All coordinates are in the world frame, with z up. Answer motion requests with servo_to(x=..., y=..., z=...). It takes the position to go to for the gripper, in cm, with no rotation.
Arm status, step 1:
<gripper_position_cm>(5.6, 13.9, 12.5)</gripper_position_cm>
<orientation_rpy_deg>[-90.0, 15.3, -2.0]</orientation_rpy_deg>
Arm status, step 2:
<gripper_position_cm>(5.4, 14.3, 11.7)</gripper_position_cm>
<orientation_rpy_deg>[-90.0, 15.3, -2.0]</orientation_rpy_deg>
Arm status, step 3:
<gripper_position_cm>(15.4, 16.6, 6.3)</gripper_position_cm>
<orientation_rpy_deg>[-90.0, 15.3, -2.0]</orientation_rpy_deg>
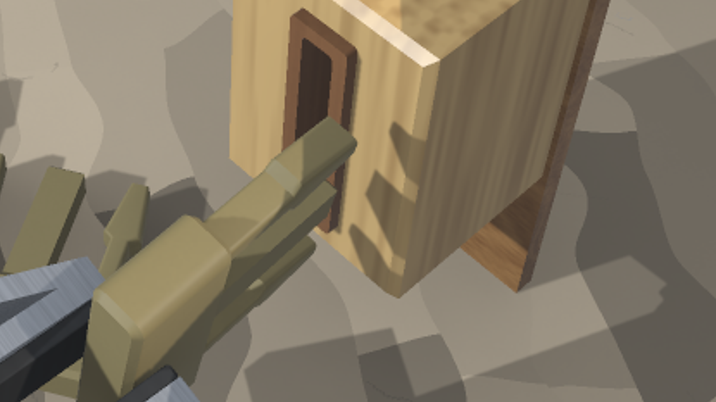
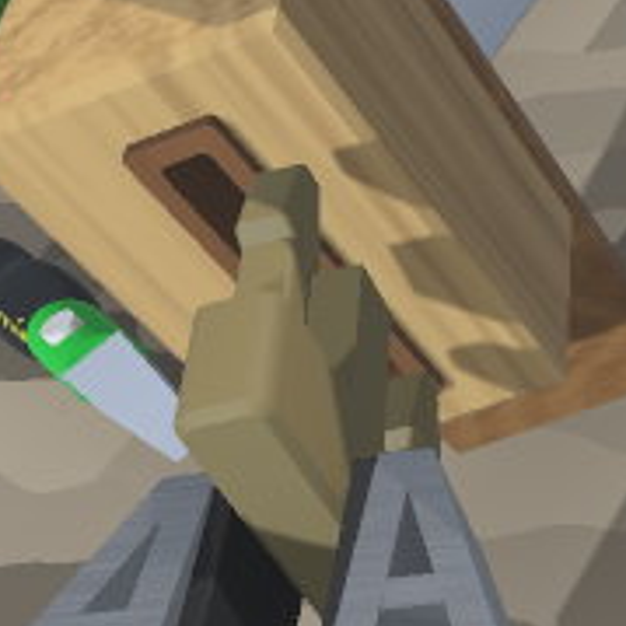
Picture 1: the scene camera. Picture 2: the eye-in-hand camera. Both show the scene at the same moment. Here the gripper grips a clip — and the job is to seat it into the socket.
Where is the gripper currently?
(15.4, 16.6, 6.3)
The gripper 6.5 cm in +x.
servo_to(x=21.9, y=16.6, z=6.3)
